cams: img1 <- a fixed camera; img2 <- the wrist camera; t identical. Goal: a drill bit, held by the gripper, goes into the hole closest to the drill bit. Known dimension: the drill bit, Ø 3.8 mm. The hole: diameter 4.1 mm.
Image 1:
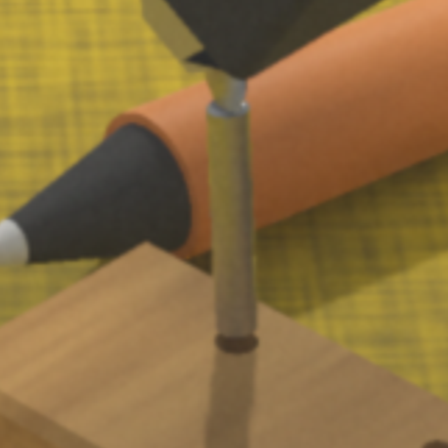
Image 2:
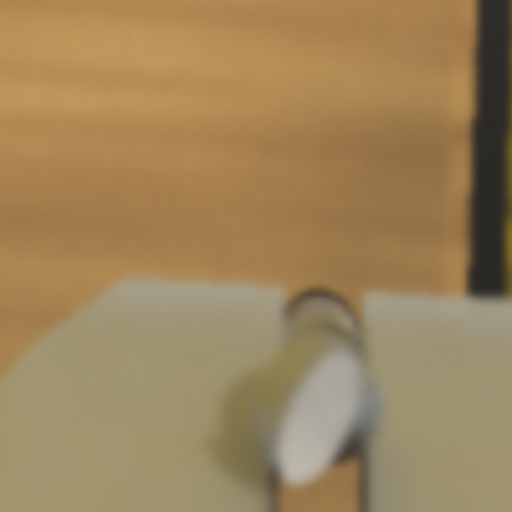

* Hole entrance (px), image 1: [236, 341]
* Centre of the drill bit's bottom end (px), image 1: [236, 329]
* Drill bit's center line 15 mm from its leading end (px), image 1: [231, 184]
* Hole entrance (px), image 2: [318, 333]
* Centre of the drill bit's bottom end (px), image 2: [318, 337]
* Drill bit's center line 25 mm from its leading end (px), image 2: [319, 365]
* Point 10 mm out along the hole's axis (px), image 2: [317, 364]
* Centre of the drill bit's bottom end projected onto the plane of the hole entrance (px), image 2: [318, 333]
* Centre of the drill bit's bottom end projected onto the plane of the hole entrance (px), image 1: [236, 341]
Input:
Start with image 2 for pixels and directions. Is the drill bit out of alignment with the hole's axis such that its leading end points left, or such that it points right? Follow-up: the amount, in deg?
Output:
0°
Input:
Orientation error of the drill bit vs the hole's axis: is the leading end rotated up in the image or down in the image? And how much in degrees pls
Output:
5° down
